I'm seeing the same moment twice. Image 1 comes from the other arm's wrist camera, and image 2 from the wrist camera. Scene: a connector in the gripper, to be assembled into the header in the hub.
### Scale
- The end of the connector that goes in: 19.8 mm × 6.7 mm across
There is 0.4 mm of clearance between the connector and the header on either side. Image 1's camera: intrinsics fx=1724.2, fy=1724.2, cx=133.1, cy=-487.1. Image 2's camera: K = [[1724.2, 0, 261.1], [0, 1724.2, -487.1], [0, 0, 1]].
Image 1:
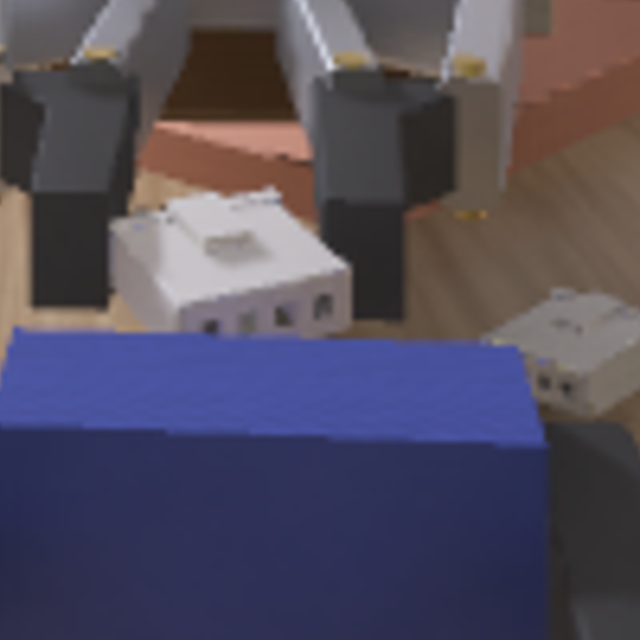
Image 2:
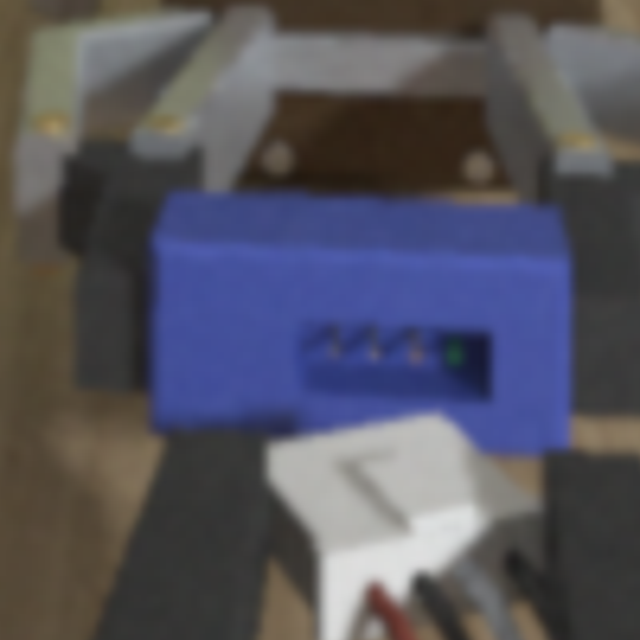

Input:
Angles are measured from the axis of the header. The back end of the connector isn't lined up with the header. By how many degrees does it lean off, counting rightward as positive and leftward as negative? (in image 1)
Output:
-27°

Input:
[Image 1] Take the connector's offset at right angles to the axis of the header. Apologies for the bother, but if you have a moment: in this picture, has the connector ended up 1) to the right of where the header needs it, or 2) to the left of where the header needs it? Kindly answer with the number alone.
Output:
1

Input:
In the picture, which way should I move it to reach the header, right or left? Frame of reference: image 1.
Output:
left
